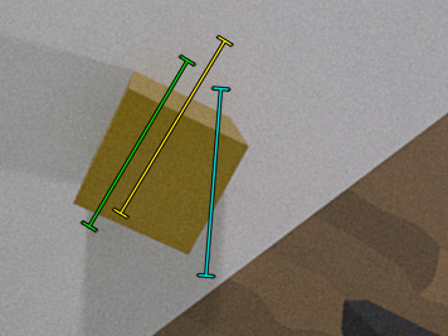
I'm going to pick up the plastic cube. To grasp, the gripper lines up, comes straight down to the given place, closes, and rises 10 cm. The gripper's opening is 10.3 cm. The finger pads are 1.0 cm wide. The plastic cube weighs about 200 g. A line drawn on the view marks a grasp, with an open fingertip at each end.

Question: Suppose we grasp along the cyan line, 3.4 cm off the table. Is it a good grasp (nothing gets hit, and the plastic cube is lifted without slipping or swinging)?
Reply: No
